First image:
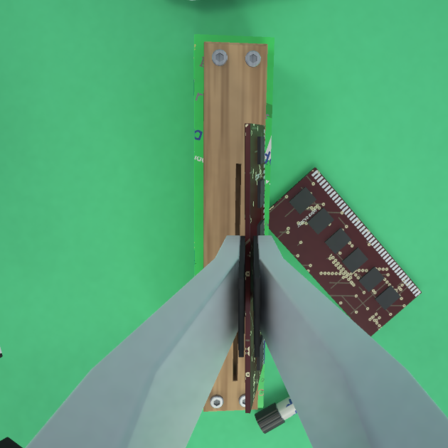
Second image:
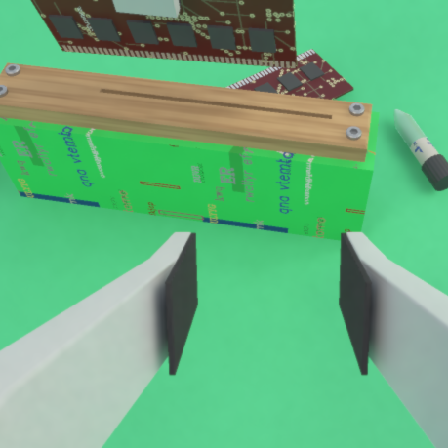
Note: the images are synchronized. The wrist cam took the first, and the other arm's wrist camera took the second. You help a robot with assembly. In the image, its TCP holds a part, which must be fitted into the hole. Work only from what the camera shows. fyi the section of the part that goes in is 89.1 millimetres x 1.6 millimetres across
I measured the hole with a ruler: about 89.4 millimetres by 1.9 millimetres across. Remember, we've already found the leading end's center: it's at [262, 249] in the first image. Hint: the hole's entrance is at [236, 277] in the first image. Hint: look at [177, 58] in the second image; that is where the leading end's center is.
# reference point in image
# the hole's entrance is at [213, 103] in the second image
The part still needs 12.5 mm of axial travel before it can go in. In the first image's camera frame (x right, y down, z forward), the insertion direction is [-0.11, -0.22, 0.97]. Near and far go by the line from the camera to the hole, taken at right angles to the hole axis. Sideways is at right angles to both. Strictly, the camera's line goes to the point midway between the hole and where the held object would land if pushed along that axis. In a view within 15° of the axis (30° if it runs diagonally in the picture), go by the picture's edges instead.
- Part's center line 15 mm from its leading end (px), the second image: [167, 31]
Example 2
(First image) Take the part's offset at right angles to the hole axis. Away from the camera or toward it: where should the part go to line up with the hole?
Away from it
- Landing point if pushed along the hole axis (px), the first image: [258, 241]
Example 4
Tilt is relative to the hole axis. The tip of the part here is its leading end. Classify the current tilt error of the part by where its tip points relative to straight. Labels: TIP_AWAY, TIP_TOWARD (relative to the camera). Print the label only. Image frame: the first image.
TIP_AWAY
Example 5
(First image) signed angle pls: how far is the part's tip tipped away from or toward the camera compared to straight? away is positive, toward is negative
+7°
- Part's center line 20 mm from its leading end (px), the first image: [255, 262]
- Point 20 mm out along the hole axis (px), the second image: [208, 60]
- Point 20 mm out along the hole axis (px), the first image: [241, 294]
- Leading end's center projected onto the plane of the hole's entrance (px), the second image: [181, 84]
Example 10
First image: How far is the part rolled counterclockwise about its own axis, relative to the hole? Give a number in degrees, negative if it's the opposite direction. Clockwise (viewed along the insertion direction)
1
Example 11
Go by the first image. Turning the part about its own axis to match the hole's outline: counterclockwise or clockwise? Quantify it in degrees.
1° clockwise
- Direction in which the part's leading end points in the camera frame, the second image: [0.07, 0.34, 0.94]
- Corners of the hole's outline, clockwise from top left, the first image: [236, 168], [241, 168], [237, 376], [232, 376]
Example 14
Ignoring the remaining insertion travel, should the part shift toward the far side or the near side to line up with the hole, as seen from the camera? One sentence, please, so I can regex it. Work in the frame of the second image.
It should shift toward the near side.
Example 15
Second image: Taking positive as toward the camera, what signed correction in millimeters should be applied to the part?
+12.5 mm
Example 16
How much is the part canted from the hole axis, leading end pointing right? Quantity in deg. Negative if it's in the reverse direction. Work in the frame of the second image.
6
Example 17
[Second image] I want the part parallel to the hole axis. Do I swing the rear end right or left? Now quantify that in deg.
6° right
